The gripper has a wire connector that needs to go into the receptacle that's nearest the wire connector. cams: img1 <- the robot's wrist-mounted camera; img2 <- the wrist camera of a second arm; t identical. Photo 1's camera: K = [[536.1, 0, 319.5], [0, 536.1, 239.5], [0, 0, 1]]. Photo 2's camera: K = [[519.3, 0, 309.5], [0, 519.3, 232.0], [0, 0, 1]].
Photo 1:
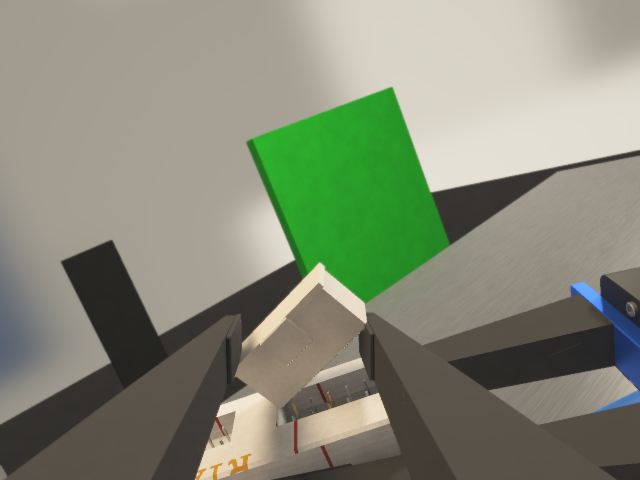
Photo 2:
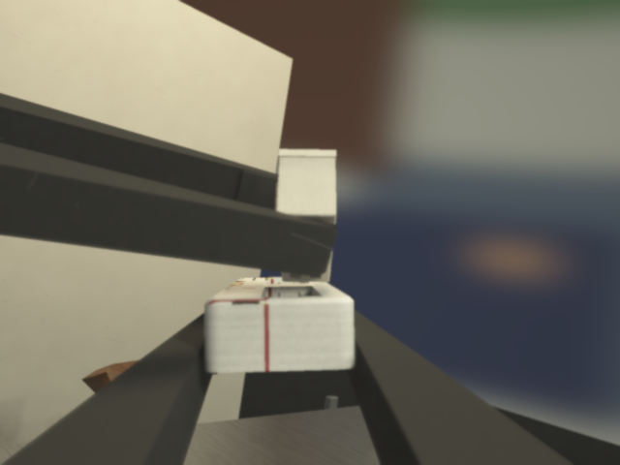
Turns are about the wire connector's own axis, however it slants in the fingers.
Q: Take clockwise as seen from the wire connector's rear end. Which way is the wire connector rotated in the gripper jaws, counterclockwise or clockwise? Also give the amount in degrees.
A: Clockwise, 5°
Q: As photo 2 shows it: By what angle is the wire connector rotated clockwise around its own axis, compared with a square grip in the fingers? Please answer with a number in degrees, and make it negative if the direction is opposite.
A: -5
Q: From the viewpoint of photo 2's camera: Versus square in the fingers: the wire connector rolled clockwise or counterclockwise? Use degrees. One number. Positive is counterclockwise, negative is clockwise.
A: 5
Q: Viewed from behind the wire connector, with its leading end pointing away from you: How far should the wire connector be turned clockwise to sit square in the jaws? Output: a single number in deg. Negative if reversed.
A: -5
